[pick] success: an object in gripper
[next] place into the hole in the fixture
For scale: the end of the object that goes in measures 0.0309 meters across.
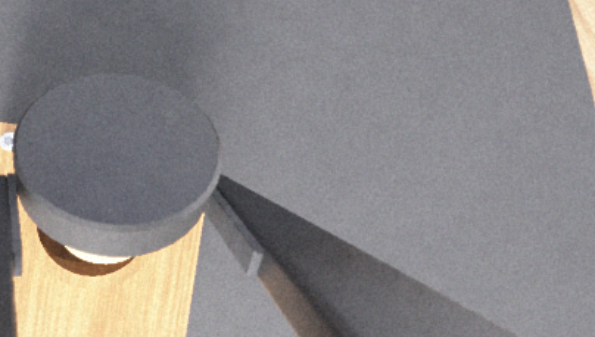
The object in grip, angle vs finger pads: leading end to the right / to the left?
Right

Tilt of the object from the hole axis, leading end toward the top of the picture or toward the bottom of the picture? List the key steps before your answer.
Leading end at [101, 222]
30 mm back along its center line: [112, 150]
If it were straight, that would be at [125, 230]
The difference has a component of 80.6 px toward the top of the picture
At about 4.76 px/mm, that's 80.6 / 4.76 = 16.9 mm
Its rear end leans asin(16.9 / 30) = 34° that way, so its leading end points toward the bottom of the picture
=> Down

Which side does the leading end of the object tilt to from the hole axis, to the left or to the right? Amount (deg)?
3° right

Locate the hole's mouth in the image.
[91, 220]

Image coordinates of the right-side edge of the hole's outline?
[148, 221]

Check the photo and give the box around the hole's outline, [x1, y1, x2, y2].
[36, 165, 148, 276]

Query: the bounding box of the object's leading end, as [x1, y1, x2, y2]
[55, 185, 148, 263]

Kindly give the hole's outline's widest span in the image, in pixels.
112

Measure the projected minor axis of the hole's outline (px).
110

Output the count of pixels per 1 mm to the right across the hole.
3.6

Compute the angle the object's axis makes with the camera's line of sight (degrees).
32

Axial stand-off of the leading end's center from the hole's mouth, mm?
Can't tell exactly when looking along the axis: probably 3 to 19 mm. A look from the side would settle it.

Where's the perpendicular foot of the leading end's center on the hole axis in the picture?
[97, 222]

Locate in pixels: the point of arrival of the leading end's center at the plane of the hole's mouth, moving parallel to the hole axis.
[95, 220]

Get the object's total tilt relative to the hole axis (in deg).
35
